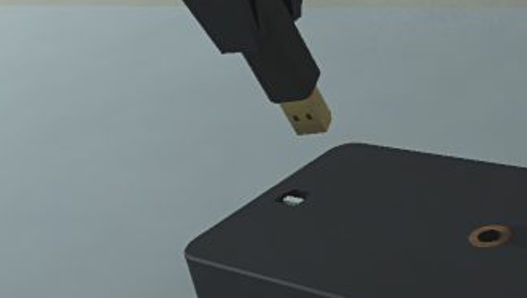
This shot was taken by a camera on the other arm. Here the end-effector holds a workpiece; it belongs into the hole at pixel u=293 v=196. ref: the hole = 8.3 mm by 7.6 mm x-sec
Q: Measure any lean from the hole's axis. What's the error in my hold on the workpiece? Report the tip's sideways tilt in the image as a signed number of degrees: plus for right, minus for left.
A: 13°

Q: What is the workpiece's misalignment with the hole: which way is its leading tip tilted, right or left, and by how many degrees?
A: Right, 13 degrees

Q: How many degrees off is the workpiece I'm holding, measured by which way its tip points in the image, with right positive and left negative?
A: 13°

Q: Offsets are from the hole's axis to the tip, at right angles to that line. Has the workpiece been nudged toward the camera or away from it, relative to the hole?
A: Toward it

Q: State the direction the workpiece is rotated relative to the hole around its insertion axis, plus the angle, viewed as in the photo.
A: counterclockwise, 18°

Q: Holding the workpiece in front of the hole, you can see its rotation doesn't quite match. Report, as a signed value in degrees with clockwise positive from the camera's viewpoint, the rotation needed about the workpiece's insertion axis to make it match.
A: +18 degrees

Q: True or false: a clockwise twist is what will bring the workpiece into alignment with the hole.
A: True

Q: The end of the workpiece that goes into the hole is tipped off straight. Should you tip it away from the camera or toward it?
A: toward

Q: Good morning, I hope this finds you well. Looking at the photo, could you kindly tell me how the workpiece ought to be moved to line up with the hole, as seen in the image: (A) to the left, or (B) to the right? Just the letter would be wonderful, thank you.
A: A

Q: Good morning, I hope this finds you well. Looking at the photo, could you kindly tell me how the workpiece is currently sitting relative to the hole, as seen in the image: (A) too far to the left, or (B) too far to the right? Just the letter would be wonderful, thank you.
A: B

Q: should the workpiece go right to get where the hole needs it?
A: no
